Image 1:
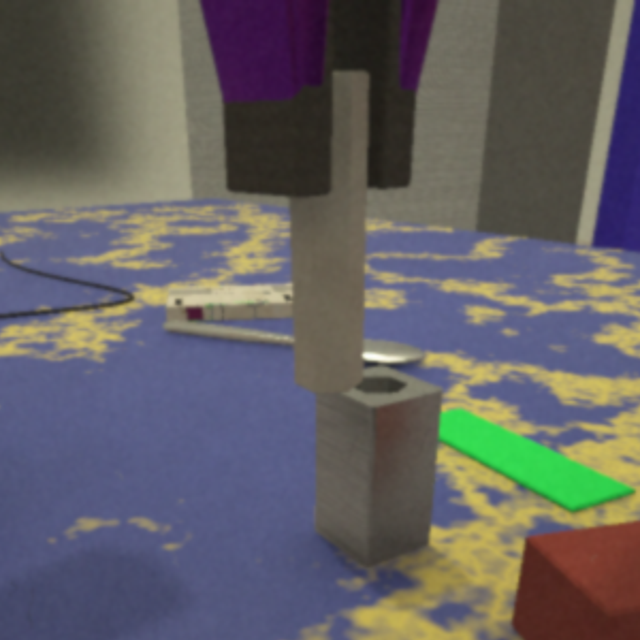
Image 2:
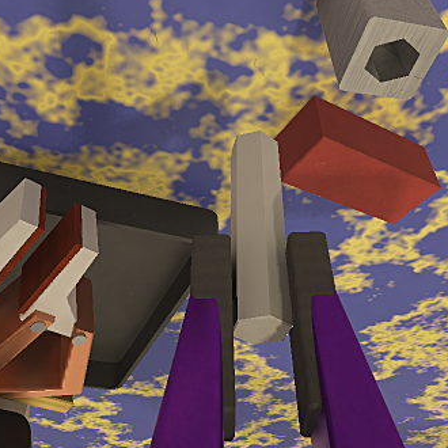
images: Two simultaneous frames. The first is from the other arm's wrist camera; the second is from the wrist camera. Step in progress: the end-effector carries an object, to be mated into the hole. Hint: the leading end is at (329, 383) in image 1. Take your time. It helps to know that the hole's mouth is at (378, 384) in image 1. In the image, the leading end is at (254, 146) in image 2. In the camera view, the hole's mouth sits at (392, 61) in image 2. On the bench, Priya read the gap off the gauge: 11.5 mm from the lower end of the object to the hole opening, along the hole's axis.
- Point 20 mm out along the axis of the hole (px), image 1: (382, 289)
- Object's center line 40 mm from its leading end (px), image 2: (260, 310)
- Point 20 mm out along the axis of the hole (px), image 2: (417, 120)
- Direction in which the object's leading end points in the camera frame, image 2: [-0.01, -0.68, 0.74]
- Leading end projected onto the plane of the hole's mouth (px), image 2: (251, 112)
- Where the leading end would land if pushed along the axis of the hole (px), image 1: (328, 447)
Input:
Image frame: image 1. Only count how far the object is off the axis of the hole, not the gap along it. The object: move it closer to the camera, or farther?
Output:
Farther
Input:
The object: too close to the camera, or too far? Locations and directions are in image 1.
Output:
Too close
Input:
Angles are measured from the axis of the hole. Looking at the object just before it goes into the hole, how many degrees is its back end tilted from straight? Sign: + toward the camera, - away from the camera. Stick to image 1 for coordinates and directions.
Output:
+2°
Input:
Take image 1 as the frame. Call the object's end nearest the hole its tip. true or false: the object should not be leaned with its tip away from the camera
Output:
true
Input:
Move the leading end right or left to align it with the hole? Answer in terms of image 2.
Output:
Right
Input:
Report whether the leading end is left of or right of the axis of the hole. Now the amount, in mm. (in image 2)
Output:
Left, 35.6 mm
